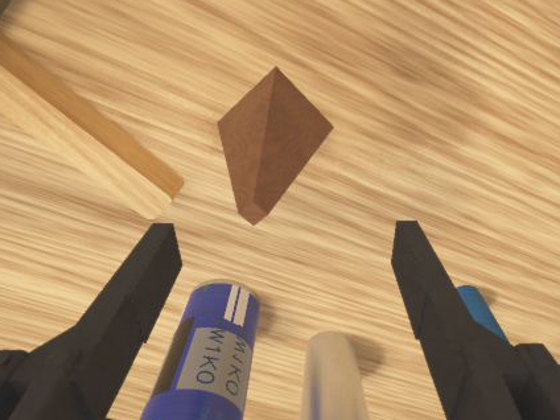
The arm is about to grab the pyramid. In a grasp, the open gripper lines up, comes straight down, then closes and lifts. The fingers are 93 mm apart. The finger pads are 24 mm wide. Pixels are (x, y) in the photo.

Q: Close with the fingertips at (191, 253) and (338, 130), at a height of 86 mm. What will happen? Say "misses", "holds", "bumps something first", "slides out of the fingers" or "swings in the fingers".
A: holds
